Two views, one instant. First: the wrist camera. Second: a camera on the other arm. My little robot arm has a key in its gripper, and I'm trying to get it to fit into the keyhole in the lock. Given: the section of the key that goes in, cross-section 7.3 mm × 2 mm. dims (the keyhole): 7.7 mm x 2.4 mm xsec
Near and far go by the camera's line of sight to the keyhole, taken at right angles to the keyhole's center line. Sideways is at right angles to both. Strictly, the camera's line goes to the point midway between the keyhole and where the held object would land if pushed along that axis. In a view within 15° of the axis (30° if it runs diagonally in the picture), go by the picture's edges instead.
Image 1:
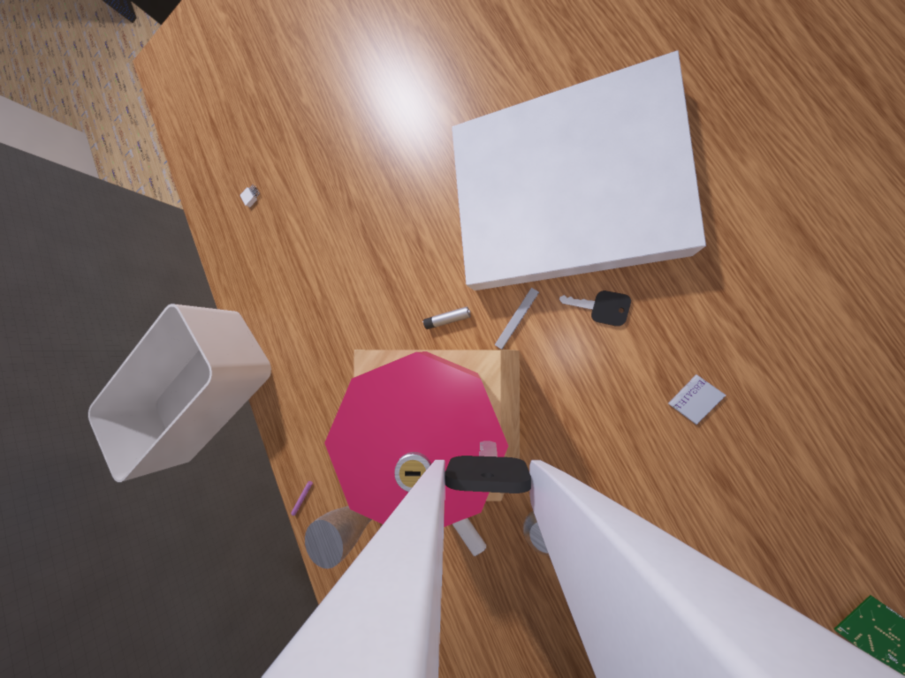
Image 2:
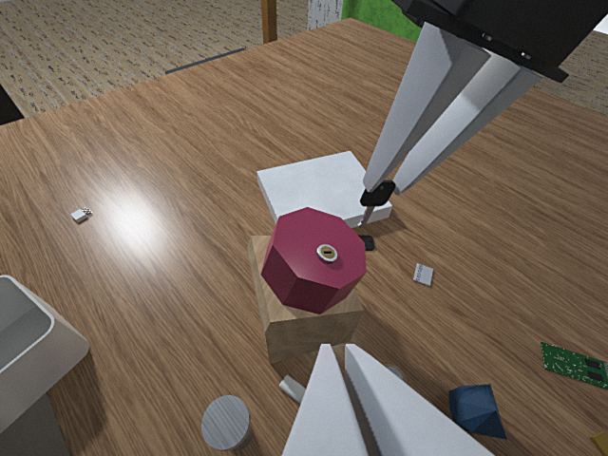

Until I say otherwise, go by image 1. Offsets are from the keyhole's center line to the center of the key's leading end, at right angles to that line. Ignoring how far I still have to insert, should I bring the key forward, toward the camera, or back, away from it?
I should bring it back.
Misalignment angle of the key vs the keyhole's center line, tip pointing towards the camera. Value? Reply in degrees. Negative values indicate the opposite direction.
-2
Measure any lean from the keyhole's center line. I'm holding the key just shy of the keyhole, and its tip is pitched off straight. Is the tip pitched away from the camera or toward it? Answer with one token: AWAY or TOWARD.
AWAY
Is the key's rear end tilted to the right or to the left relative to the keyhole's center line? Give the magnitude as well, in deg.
Left, 4°
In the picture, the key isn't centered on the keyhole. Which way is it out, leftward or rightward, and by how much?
Rightward, 32 mm
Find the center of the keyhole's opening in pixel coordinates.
(412, 473)
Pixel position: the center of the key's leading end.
(487, 443)
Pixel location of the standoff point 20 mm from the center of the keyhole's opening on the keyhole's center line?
(405, 491)
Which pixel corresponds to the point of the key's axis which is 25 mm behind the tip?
(487, 459)
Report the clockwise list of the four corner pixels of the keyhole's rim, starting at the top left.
(404, 471), (420, 471), (420, 476), (404, 476)
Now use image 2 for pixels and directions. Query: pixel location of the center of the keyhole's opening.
(327, 252)
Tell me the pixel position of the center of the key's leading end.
(359, 227)
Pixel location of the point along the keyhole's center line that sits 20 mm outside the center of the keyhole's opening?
(336, 237)
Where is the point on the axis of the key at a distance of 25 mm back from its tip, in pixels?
(370, 206)
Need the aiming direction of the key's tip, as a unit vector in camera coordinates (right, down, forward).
[-0.24, 0.69, 0.68]
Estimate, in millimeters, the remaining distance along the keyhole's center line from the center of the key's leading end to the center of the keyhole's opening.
11 mm
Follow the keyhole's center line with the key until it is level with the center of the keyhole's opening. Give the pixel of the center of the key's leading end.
(354, 235)
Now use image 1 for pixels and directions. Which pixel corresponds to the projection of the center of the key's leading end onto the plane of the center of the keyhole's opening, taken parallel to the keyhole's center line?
(485, 436)
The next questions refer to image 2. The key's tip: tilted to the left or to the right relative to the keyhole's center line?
Right
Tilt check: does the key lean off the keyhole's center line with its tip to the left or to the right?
Right
